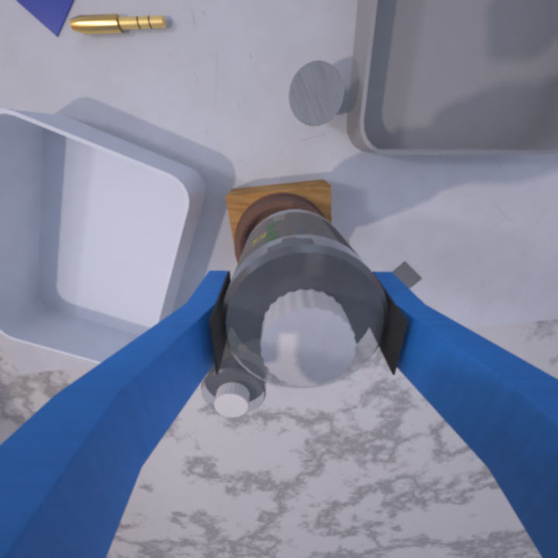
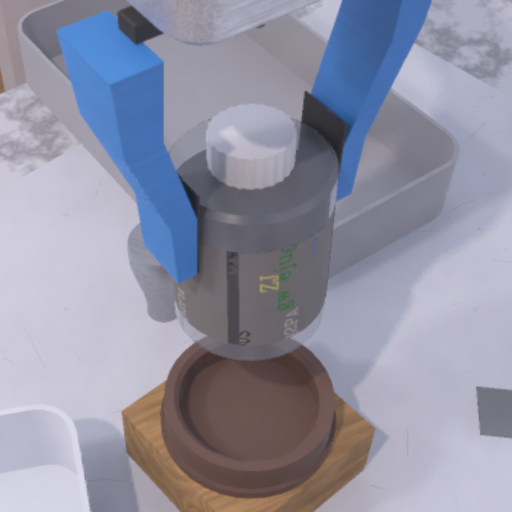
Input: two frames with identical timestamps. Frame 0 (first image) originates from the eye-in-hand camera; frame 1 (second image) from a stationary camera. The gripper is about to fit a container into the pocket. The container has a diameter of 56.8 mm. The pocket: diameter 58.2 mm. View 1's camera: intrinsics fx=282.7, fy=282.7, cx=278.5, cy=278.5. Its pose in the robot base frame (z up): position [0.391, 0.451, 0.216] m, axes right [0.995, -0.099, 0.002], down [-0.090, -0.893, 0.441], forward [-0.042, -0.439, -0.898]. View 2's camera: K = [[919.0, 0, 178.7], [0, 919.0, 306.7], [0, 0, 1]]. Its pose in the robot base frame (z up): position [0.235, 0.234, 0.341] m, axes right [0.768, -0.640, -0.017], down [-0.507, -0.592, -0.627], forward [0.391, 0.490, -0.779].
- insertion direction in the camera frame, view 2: [0.02, 0.63, 0.78]
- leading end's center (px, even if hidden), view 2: (249, 305)
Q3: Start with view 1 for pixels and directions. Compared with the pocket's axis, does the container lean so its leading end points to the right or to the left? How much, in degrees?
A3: 0°
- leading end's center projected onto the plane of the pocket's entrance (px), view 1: (290, 235)
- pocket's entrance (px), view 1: (283, 249)
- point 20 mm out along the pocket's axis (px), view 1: (283, 260)
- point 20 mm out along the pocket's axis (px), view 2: (251, 367)
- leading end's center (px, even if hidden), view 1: (294, 259)
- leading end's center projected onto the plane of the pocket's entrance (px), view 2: (244, 371)
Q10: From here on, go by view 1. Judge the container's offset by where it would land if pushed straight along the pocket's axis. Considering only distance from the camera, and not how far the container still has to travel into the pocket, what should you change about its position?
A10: Move it farther from the camera
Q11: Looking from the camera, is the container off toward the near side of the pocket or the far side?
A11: Near side
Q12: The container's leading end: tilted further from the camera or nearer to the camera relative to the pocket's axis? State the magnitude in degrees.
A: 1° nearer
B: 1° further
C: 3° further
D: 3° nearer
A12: C
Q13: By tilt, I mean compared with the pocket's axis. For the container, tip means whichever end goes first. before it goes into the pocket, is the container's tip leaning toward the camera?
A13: no
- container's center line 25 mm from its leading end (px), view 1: (296, 276)
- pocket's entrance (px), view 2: (249, 395)
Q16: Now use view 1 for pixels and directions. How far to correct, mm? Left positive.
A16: 6.5 mm
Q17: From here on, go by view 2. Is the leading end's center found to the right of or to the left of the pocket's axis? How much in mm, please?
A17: left, 2.5 mm
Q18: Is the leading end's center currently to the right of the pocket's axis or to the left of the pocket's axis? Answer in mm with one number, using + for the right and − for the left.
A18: -2.5
